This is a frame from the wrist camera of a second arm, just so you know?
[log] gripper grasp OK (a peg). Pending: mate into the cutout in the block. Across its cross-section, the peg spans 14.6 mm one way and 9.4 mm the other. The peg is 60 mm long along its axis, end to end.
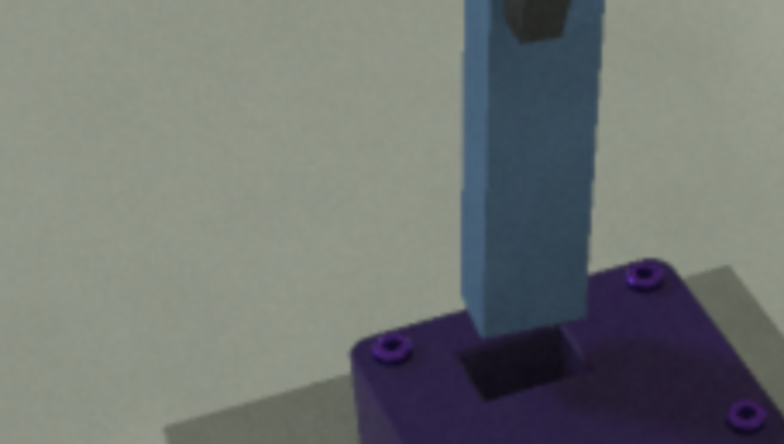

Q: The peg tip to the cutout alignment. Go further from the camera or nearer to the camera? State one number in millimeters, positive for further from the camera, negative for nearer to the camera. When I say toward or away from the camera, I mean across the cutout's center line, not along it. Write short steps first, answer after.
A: Tip at [522, 308], cutout at [523, 361]
Gap along the axis ≈ 8.0 mm
Pushed straight in, it lands at [524, 353]
Its miss has a component of 7.7 px further from the camera
Scale that way ≈ 4.75 px/mm
Offset = 7.7 / 4.75 = 1.6 mm
Answer: -1.6
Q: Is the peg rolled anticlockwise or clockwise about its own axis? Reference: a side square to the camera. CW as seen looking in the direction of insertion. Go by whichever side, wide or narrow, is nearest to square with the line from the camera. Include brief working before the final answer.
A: Across its tip, its midline runs from [474, 318] to [570, 299]
Square to the camera, that would run from [471, 306] to [573, 310]
So it's rolled about 21° anticlockwise
Answer: anticlockwise
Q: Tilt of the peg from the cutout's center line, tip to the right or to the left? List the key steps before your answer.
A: Tip at [522, 308]
30 mm back along its center line: [529, 129]
If it were straight, that would be at [513, 127]
The difference has a component of 15.4 px to the right
At about 7.93 px/mm, that's 15.4 / 7.93 = 1.9 mm
Its tail end leans asin(1.9 / 30) = 4° that way, so its tip points to the left
Answer: left
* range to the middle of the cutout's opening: 31.0 cm
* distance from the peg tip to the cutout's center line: 1.6 mm
